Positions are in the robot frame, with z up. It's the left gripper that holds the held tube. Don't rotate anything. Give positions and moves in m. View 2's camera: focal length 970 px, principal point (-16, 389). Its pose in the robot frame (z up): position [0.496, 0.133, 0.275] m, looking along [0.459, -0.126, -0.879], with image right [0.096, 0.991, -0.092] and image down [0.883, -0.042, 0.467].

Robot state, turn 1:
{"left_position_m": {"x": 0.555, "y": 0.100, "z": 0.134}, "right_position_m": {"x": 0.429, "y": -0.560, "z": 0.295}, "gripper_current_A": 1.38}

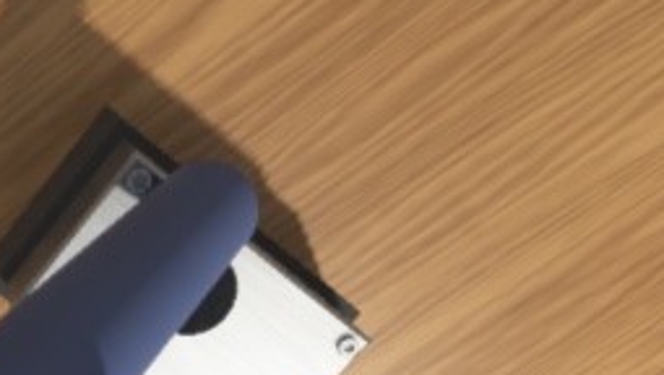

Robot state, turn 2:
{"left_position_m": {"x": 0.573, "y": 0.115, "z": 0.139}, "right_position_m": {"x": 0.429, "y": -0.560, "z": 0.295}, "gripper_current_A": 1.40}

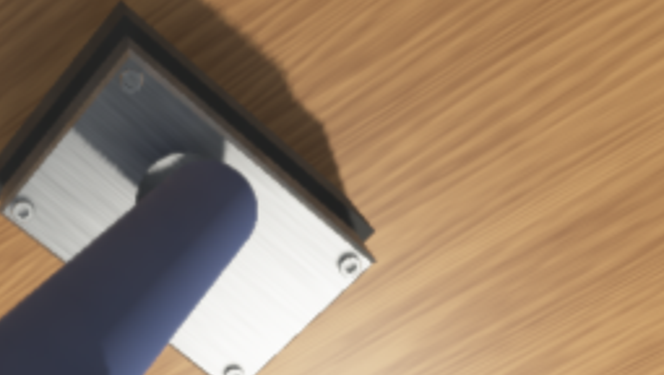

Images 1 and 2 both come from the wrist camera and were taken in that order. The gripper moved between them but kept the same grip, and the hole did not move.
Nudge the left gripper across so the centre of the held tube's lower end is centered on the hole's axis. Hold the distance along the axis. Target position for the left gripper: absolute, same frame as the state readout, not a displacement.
{"x": 0.574, "y": 0.110, "z": 0.139}
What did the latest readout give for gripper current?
1.40 A
